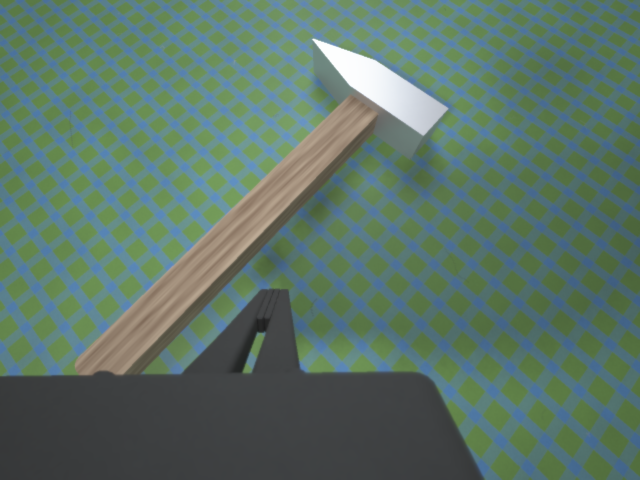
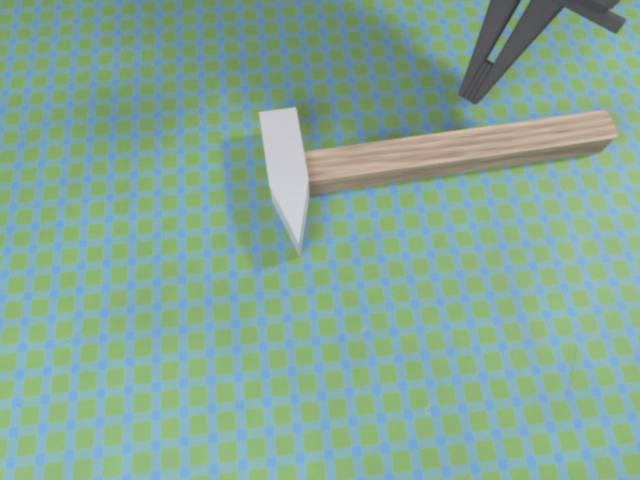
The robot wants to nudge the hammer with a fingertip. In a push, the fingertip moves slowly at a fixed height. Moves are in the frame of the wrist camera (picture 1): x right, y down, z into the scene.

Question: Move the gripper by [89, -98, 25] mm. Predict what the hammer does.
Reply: It slides, and turns counterclockwise by about 35° (seen from above).

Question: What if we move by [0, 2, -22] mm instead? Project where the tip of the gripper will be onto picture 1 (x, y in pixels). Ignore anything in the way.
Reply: [264, 313]

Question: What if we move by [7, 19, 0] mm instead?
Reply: [290, 335]
